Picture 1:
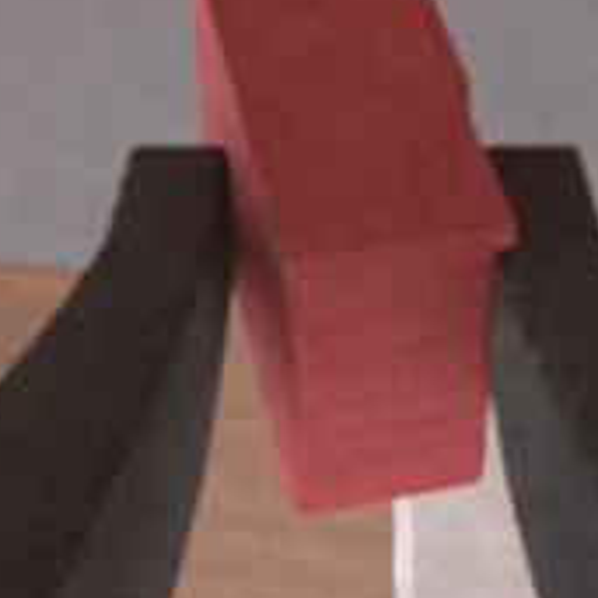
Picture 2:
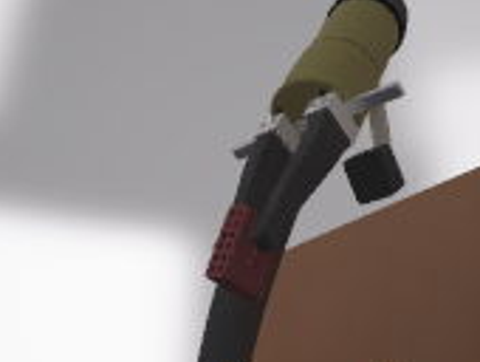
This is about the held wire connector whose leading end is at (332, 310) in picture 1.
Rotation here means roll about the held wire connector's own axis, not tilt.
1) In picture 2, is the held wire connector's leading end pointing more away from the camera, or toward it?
Toward
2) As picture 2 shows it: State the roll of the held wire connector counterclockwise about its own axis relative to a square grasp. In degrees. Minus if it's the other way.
-13
